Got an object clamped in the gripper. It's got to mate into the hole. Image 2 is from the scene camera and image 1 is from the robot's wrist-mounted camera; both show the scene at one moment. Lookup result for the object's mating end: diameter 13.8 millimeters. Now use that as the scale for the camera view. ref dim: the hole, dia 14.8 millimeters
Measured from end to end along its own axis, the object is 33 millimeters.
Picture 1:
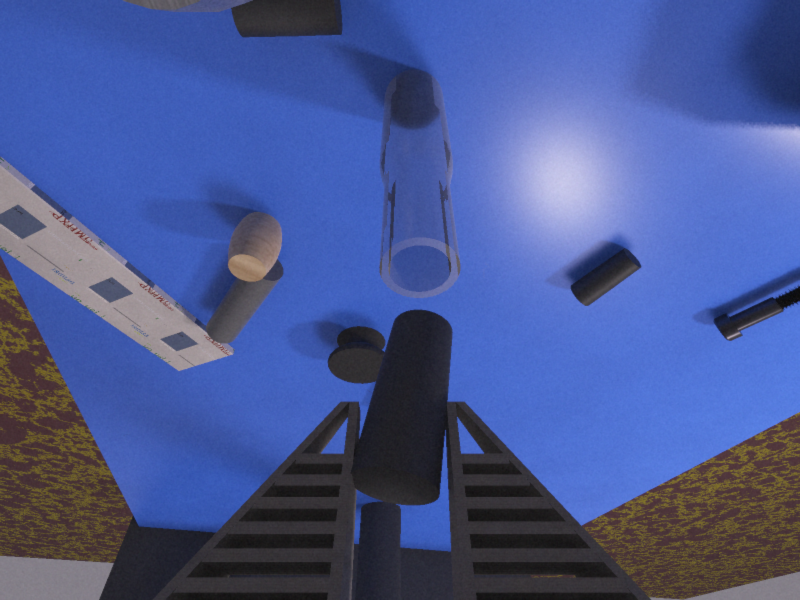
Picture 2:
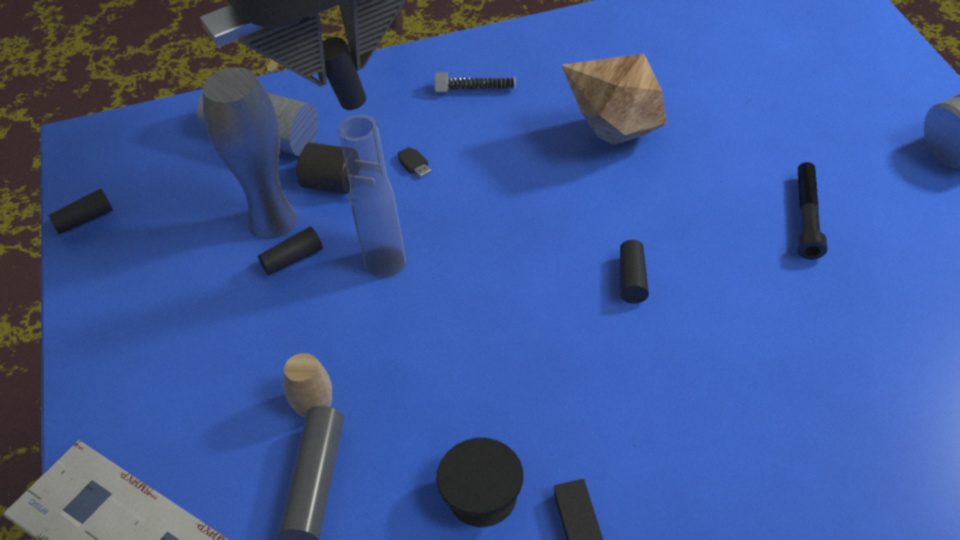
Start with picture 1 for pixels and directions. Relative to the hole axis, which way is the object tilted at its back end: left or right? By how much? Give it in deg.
Left, 9.5°
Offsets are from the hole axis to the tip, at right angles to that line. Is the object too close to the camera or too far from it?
Too far
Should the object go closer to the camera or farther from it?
Closer
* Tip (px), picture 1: [422, 330]
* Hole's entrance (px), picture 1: [419, 269]
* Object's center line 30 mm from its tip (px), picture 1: [396, 469]
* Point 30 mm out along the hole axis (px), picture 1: [423, 377]
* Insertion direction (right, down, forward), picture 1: [0.00, -0.73, 0.68]
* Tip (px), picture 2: [353, 100]
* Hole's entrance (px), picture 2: [357, 127]
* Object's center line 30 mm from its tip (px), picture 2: [332, 53]
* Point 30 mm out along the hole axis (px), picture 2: [347, 78]
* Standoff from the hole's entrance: 18 mm
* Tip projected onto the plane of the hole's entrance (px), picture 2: [359, 128]
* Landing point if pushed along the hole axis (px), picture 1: [420, 273]
